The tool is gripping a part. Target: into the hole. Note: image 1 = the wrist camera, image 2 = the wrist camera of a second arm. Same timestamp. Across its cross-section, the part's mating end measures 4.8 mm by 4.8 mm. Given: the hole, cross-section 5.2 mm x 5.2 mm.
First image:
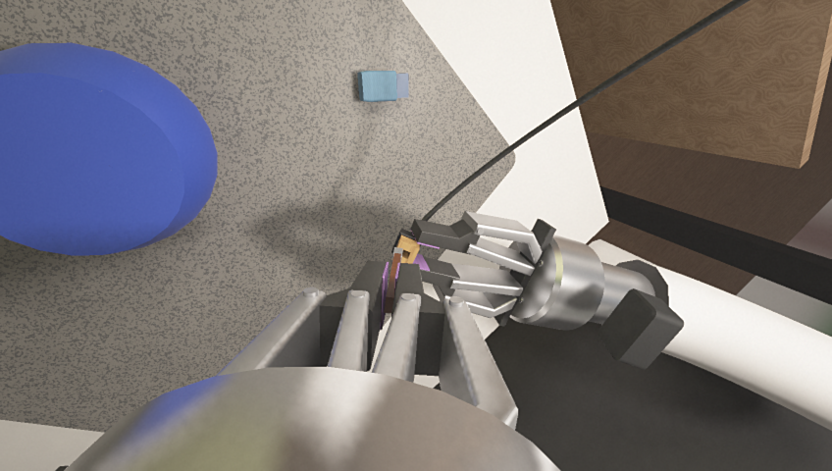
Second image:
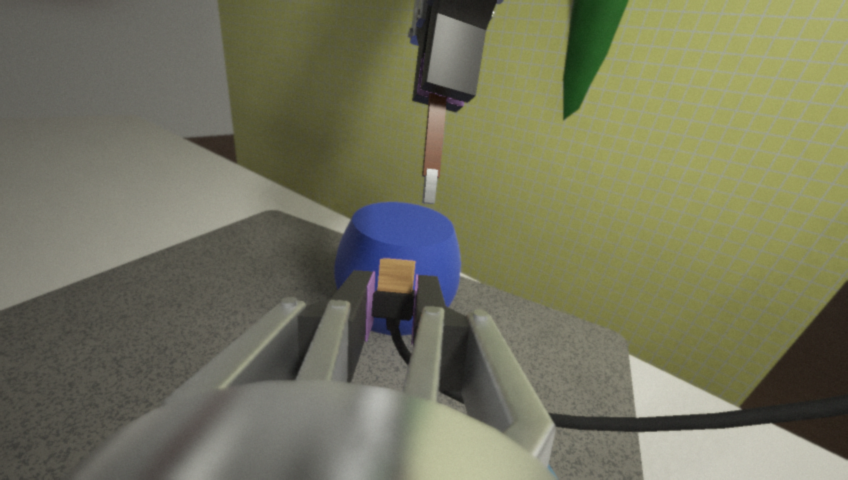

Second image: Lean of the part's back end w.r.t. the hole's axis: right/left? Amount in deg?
0°
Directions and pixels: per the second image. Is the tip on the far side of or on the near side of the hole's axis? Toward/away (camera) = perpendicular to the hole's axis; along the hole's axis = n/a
Far side
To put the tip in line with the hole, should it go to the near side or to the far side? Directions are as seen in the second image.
Near side
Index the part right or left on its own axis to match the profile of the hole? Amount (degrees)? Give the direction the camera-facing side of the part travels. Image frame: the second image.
Hard to tell from this view: probably between 32° left and 1° right. A closer look or another angle would help.
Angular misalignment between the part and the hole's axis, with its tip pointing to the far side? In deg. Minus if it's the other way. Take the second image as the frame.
1
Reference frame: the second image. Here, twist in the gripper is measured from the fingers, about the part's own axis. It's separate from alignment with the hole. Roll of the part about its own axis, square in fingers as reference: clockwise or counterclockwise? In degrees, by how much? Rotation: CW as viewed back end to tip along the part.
Hard to tell from this view: somewhere between 32° clockwise and 0°. A closer look or another angle would help.
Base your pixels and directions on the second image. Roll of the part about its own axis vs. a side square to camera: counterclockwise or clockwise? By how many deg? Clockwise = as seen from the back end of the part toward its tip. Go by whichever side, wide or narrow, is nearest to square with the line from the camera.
Can't tell exactly from this view: probably between 7° clockwise and 37° counterclockwise. I'd look again from closer, or from another side.
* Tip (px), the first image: [398, 251]
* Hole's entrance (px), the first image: [405, 254]
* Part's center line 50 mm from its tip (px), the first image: [391, 294]
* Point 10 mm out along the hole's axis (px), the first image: [404, 260]
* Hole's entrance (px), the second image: [398, 260]
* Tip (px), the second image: [428, 203]
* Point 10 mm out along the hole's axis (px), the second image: [400, 237]
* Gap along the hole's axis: 26.5 mm
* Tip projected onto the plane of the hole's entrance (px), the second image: [423, 261]
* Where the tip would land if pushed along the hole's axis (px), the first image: [401, 236]
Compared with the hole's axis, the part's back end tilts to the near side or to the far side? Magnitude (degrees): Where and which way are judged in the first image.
0°
